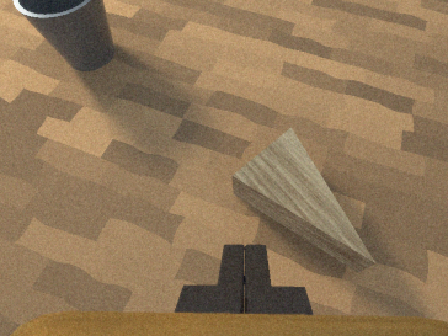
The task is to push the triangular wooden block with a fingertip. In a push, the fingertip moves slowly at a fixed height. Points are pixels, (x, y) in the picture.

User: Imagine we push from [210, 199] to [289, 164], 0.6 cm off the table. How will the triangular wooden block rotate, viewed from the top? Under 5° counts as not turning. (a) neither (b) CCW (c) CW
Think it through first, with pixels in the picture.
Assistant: In the picture, it goes mostly right.
The center of mass is at [292, 193]. Projected to the push's height, it's at [290, 198].
The push's line passes above the center of mass.
Pushing right, above the center of mass, turns it clockwise.
Answer: c
